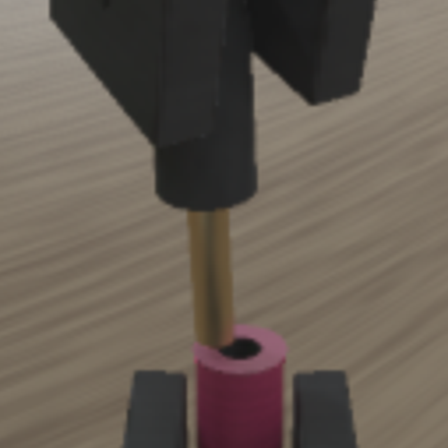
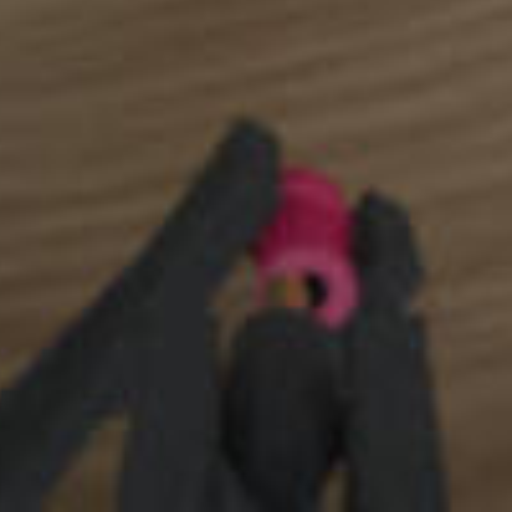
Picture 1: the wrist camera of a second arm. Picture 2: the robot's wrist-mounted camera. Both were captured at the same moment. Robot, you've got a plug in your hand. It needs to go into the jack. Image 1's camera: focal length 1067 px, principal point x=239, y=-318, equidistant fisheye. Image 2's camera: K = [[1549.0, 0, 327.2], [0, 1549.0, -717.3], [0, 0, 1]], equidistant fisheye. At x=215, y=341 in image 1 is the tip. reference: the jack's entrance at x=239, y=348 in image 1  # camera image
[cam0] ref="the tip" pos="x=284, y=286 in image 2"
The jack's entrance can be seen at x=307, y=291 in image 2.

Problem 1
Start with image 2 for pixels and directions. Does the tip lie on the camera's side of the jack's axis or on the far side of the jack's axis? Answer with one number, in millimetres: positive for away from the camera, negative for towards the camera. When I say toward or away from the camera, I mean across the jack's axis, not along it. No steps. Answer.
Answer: -1.3
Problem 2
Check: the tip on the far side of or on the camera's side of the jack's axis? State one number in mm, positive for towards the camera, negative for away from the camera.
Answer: 1.3
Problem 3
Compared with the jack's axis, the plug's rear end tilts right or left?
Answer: Left
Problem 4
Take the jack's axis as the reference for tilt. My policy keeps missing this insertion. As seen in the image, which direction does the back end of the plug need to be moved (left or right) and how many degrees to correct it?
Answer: Right, 3 degrees
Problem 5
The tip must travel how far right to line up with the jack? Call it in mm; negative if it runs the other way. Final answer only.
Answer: 2.1
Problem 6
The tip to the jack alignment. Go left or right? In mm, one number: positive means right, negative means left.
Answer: 2.1
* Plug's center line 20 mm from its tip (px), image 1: x=205, y=170
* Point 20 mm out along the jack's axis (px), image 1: x=239, y=176
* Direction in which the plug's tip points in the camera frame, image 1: [0.04, 1.00, -0.02]
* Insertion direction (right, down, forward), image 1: [0.00, 1.00, -0.05]
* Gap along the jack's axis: 1.1 mm
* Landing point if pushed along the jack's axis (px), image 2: x=284, y=282
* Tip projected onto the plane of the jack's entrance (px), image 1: x=215, y=350
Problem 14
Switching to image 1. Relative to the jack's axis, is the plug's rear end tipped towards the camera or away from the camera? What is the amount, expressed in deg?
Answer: Towards, 2°
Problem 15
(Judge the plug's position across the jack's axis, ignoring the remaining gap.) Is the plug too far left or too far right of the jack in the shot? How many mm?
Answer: Left, 2.4 mm
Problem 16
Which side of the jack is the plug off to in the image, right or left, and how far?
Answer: Left, 2.4 mm
